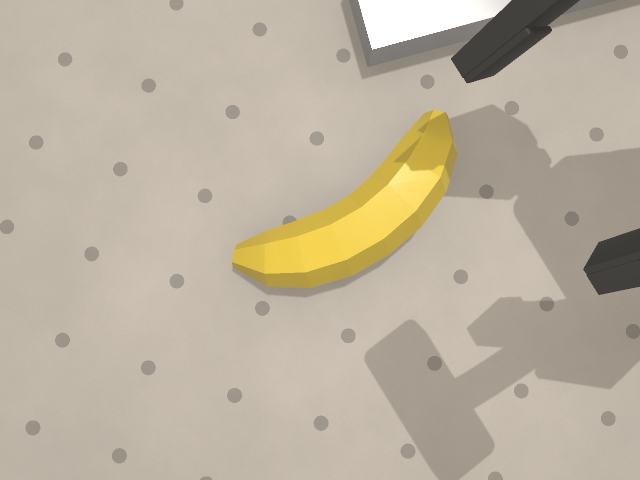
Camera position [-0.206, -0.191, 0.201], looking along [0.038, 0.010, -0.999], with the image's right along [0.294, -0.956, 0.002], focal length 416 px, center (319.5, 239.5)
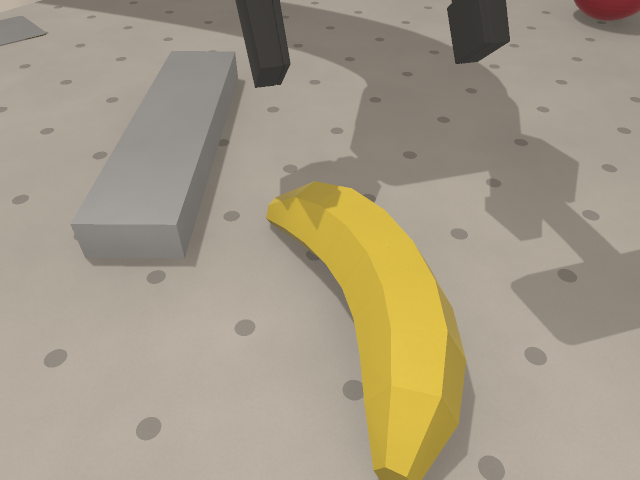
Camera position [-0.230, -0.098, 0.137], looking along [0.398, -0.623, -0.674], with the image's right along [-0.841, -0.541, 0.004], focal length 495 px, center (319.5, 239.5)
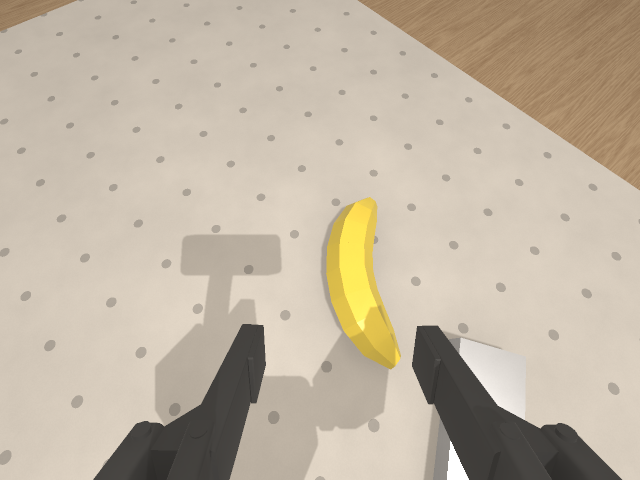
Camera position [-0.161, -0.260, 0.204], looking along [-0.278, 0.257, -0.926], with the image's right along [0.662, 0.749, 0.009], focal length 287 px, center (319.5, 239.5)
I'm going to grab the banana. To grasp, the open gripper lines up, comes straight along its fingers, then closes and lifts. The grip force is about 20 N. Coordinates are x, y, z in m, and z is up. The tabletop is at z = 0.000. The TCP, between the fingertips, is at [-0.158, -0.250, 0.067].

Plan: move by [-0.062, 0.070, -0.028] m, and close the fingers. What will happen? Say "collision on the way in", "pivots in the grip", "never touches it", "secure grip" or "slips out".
never touches it

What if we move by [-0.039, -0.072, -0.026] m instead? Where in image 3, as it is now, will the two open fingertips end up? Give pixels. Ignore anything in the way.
[112, 385] and [244, 386]
